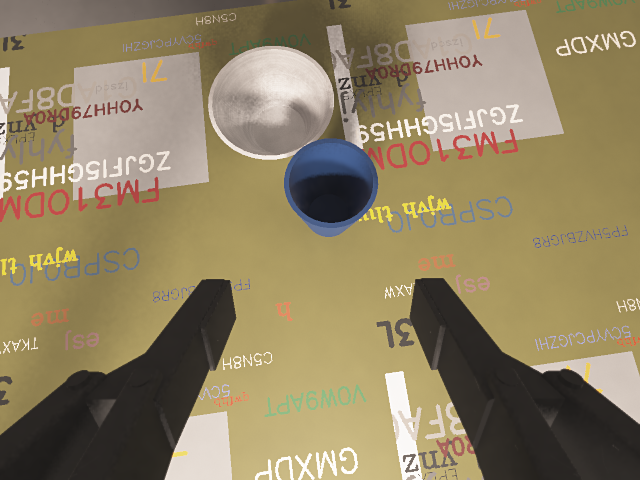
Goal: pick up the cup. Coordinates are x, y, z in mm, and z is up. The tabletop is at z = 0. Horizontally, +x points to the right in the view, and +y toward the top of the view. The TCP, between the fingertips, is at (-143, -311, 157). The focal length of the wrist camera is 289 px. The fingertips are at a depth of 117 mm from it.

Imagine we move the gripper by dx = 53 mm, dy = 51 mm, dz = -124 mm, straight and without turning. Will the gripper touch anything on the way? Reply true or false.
true

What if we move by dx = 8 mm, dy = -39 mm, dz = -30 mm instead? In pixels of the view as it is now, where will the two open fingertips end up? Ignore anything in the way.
(263, 379) and (412, 379)

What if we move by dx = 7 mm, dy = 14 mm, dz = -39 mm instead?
(269, 271) and (401, 270)

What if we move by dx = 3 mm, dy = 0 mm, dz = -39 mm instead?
(260, 296) and (394, 296)

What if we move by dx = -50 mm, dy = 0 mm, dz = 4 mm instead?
(103, 299) and (286, 298)

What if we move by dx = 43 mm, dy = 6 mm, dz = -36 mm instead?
(336, 284) and (472, 284)

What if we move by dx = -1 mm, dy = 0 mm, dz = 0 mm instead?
(231, 299) and (410, 298)

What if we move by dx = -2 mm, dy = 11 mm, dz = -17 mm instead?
(241, 274) and (395, 273)

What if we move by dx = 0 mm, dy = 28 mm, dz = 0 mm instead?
(237, 230) and (408, 229)
